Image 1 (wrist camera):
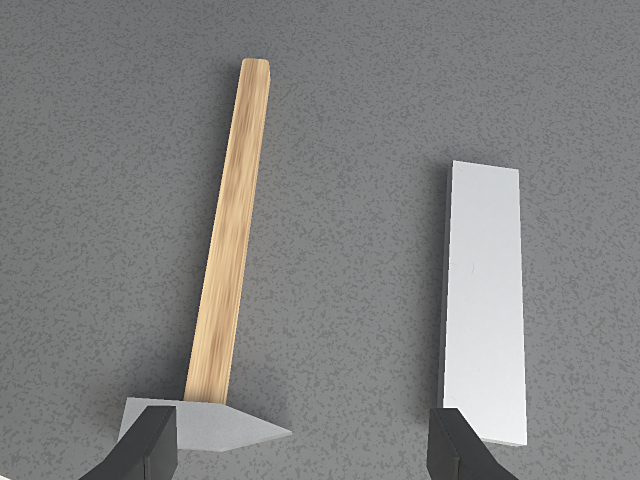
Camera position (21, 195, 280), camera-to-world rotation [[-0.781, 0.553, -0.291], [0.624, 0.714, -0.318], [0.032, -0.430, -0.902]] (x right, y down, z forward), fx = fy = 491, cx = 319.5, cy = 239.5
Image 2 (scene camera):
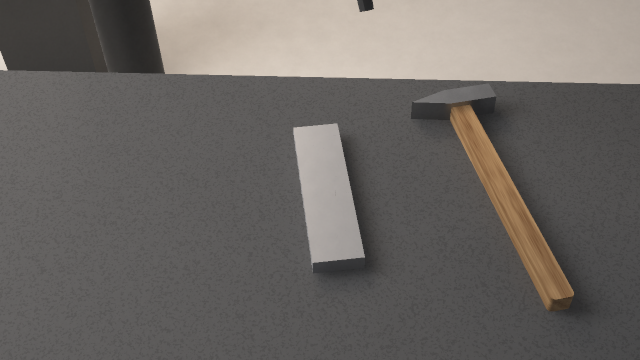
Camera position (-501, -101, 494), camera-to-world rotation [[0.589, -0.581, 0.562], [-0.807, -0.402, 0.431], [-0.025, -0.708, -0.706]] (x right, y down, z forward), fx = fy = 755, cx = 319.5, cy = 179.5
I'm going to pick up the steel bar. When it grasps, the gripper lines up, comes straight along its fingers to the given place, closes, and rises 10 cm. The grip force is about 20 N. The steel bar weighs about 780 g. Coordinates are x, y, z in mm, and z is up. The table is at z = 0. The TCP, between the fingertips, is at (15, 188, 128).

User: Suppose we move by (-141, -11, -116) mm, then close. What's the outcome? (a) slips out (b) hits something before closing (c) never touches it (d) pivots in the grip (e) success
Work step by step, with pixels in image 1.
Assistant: Open fingertips: (420, 274) and (540, 276)
Their height above the table: 12 mm
Way in: clear.
The fingers overlap it by 8 mm from their tips.
Width at the pads: 45 mm
Once gripped, the pads press on it about 10° from head-on.
Weight: about 780 g
Center of mass: (481, 288)
The pads can hold that.
Answer: e

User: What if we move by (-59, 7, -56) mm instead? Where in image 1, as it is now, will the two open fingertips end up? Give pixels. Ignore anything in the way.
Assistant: (338, 366) and (509, 368)
